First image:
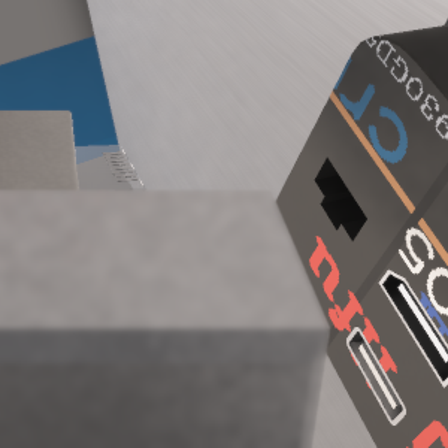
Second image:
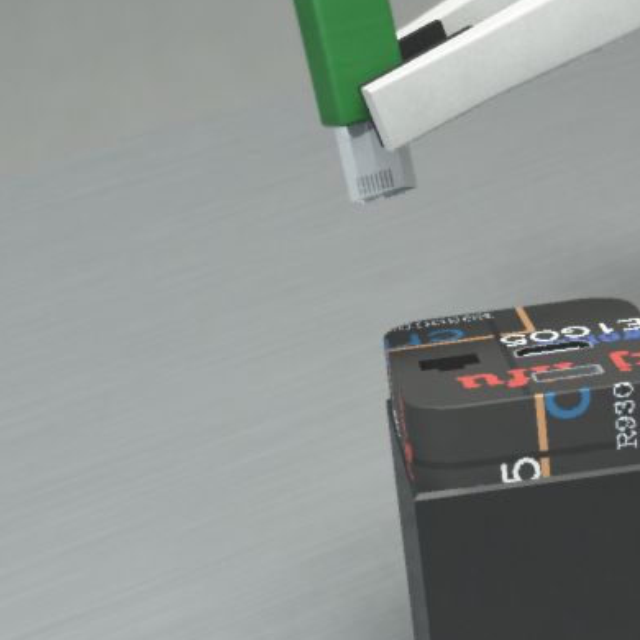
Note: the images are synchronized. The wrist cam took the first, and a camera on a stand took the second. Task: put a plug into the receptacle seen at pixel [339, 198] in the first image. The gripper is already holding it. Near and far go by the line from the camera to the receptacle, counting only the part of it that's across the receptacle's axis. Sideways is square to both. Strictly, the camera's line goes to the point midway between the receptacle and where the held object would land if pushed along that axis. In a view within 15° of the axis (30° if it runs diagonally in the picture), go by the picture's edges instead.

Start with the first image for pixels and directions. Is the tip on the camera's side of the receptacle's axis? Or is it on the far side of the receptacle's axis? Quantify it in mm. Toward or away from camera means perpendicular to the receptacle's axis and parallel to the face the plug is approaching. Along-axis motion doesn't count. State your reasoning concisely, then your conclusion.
The first image: tip at (129, 183), receptacle at (339, 198)
The second image: tip at (384, 194), receptacle at (448, 362)
Let g be the gap along the axis, d the offset away from the first image's camera, and s the offset downward in the first image
s ≈ -8.8 mm
In the first image it looks 30.4 mm out along the axis: 0.84 g + 0.55 d + 0.02 s = 30.4
In the second image it looks 33.7 mm out along the axis: 0.96 g - 0.27 d - 0.12 s = 33.7
Solving: g = 34.7 mm, d = 2.6 mm
So: far side, 2.6 mm
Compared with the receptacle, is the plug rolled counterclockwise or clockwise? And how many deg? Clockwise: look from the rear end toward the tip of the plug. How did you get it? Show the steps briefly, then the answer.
Across its tip, its midline runs from (125, 206) to (134, 159)
Matched to the receptacle, that would run from (123, 199) to (137, 166)
So it's rolled about 20° counterclockwise
So: counterclockwise, 20°
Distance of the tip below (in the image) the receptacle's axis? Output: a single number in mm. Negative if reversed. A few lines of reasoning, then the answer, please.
Tip at (129, 183), receptacle at (339, 198)
Gap along the axis ≈ 34.9 mm
Pushed straight in, it lands at (315, 147)
Its miss has a component of 55.6 px up in the image
Scale that way ≈ 6.33 px/mm
Offset = 55.6 / 6.33 = 8.8 mm
So: -8.8
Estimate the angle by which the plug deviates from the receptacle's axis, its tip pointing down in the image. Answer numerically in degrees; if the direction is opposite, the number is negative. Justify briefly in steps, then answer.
Tip at (129, 183)
10 mm back along its center line: (70, 186)
If it were straight, that would be at (71, 194)
The difference has a component of 8.5 px up in the image
At about 6.68 px/mm, that's 8.5 / 6.68 = 1.3 mm
Its rear end leans asin(1.3 / 10) = 7° that way, so its tip points down in the image
So: +7
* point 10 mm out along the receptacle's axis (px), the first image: (287, 209)
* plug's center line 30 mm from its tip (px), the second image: (349, 39)
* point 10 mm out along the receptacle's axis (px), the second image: (443, 314)
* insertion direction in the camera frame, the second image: [0.11, 0.92, 0.37]
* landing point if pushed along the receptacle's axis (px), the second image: (404, 365)
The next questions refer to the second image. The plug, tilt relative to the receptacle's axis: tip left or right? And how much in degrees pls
right, 6°
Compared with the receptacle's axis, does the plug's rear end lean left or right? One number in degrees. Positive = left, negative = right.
+6
